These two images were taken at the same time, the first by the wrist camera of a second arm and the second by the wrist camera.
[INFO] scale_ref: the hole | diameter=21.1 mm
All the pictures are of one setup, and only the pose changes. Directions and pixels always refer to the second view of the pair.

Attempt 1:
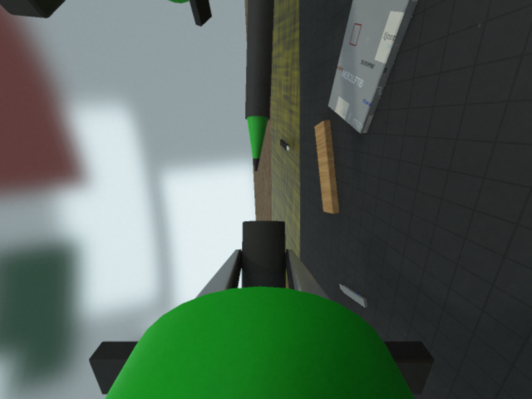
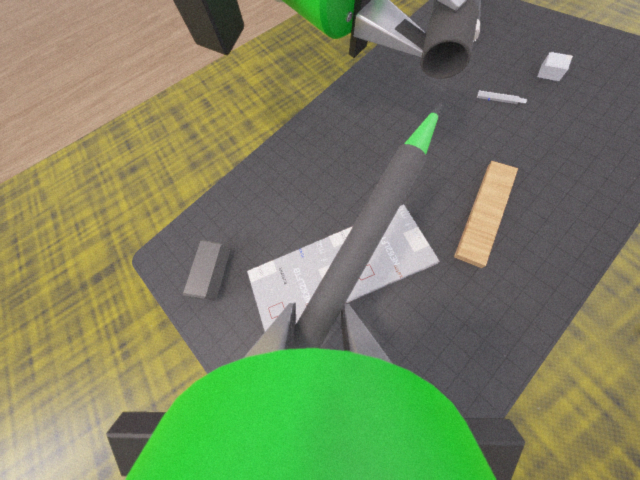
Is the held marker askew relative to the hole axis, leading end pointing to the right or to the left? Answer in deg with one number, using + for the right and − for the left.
16

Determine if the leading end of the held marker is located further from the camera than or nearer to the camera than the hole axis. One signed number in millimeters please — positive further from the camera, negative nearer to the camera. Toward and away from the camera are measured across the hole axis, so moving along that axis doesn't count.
-4
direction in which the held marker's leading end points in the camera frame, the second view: [0.51, -0.85, 0.11]

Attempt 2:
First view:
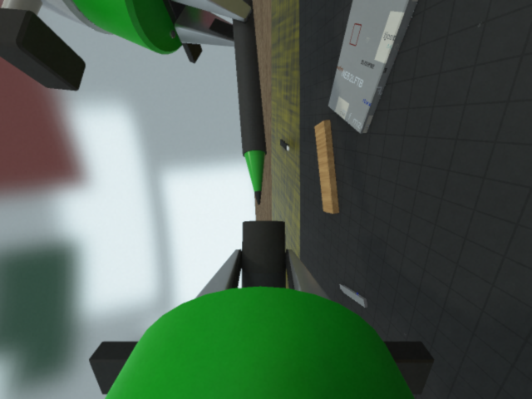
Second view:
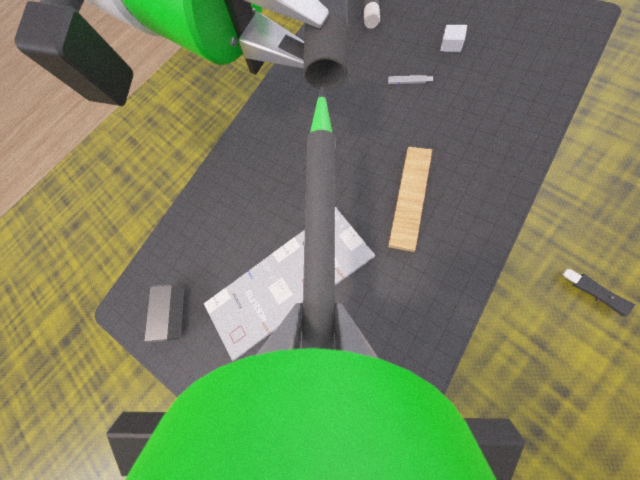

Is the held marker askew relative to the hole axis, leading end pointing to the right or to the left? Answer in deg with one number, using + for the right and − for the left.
0

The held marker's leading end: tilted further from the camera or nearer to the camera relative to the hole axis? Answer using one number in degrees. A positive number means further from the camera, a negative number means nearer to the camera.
5

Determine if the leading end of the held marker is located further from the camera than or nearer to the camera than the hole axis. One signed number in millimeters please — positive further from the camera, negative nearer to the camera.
-3
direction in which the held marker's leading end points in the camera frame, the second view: [0.01, -0.98, 0.20]

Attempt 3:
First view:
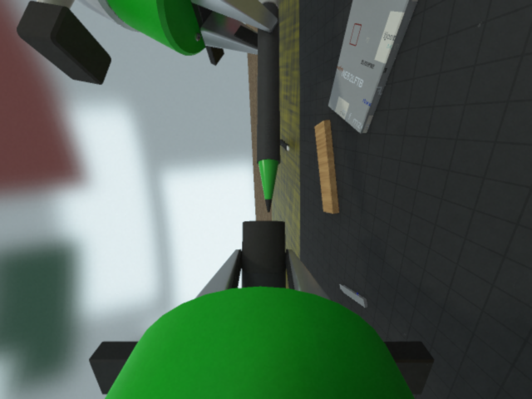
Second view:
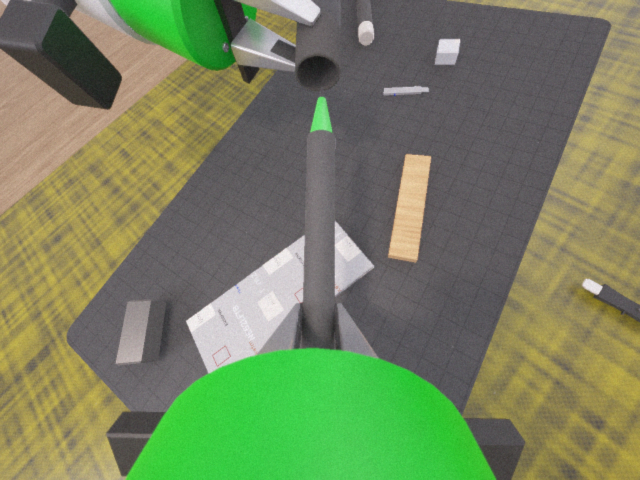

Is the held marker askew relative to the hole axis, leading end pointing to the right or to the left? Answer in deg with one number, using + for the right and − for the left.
0

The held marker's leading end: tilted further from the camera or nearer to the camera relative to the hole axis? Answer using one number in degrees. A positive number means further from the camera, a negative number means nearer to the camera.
0

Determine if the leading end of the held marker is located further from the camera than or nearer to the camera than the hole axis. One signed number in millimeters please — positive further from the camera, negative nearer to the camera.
3
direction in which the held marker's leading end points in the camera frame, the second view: [0.01, -0.98, 0.20]
